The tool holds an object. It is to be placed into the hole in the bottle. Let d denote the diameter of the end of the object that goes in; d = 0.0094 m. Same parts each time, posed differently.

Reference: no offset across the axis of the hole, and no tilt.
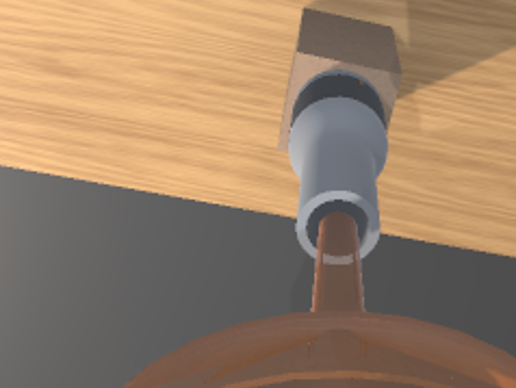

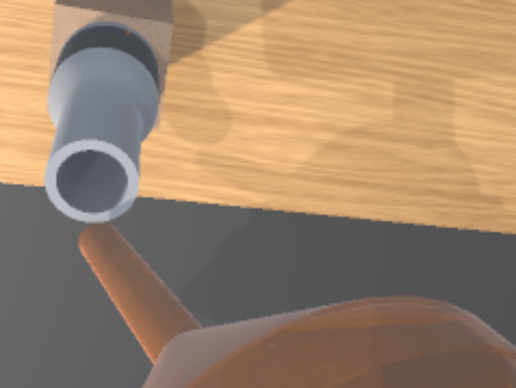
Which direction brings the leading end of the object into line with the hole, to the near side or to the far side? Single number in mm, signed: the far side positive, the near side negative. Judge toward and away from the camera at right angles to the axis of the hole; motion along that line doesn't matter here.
-10.9

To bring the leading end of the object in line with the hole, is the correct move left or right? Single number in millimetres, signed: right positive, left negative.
-2.5
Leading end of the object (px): (98, 240)
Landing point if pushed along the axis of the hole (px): (99, 236)
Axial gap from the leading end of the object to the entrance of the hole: 1.6 mm

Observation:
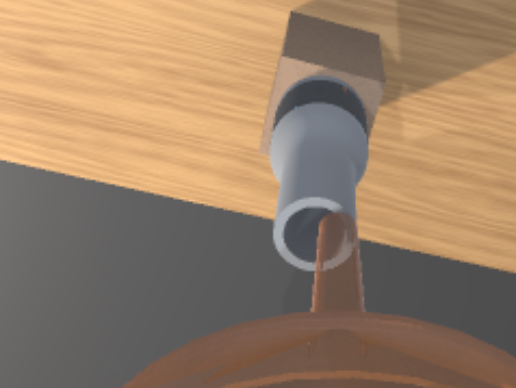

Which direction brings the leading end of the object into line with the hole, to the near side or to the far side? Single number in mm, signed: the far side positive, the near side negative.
1.6

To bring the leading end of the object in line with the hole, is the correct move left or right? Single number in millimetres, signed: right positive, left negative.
-4.5
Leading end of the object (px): (338, 228)
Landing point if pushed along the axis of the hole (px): (338, 228)
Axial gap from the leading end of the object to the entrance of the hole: 0.2 mm

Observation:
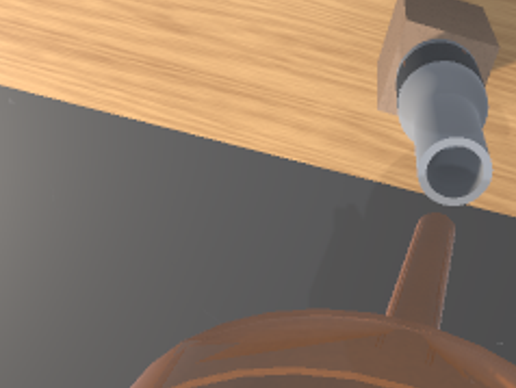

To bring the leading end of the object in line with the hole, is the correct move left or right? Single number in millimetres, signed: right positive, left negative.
5.7
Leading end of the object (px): (435, 229)
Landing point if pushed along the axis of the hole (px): (428, 173)
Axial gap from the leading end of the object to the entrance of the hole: 26.9 mm

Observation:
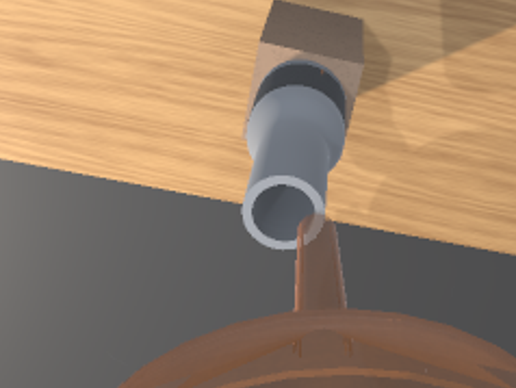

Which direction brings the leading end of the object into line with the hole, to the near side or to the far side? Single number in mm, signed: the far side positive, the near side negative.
-1.3

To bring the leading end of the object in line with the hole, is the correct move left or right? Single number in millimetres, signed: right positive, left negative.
-7.0
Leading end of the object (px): (317, 230)
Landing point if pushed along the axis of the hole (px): (317, 223)
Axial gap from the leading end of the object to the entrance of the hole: 3.1 mm
